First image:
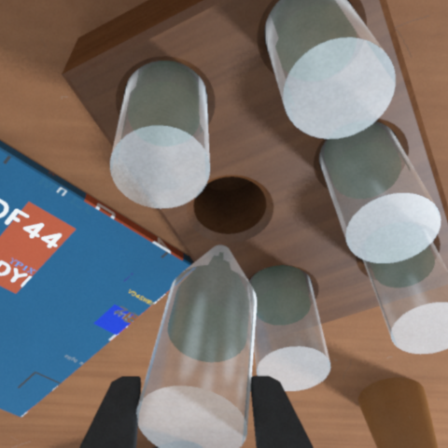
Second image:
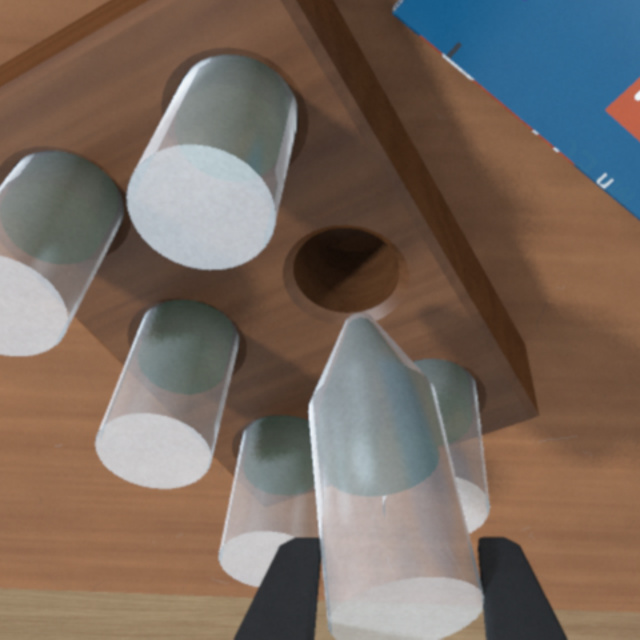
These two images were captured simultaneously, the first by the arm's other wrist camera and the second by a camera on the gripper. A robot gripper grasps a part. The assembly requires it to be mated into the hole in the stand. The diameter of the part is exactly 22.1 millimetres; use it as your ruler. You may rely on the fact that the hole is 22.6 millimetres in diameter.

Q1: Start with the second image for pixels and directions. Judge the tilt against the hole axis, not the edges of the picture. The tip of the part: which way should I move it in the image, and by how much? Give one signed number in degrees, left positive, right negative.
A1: -9°

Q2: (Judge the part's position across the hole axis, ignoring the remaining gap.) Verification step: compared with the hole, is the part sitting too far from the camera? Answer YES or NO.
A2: NO

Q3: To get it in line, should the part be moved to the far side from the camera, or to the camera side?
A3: To the far side from the camera, 2.3 mm.

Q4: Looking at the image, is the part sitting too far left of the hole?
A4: No

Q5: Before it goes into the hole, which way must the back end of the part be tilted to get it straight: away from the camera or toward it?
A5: The back end must be tilted 5° toward the camera.

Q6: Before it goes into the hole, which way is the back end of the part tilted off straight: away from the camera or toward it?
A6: The back end is tilted 5° away from the camera.

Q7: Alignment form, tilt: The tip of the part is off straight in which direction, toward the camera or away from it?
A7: The tip is off straight by 5° toward the camera.
